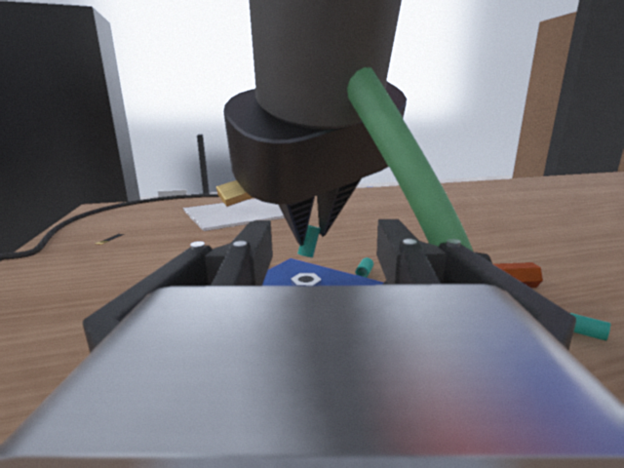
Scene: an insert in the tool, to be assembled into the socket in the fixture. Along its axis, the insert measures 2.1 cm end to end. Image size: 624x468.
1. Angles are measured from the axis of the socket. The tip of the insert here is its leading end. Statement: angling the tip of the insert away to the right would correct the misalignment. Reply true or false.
true

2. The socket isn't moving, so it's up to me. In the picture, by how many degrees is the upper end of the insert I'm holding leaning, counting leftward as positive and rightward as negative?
-15°

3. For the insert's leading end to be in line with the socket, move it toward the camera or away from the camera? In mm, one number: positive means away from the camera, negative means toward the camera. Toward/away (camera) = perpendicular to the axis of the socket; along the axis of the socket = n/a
2.2

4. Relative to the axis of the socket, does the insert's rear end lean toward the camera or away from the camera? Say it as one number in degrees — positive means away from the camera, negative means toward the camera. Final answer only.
12

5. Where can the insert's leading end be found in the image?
(305, 255)

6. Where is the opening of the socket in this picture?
(306, 279)

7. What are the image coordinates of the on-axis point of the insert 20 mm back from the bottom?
(312, 227)

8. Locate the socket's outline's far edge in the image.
(305, 275)

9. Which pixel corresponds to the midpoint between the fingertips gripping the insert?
(311, 239)

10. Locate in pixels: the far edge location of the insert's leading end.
(304, 253)

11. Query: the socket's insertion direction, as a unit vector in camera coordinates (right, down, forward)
[0.01, 0.94, 0.33]

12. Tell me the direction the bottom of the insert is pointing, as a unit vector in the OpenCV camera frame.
[-0.24, 0.96, 0.11]

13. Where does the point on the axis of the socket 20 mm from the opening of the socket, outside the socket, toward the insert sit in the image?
(305, 253)

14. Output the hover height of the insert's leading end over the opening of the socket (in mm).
19.4 mm

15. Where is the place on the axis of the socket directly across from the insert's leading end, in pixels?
(305, 254)

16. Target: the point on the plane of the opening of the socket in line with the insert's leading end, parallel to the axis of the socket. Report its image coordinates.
(305, 280)

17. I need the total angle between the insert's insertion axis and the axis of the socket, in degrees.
19°
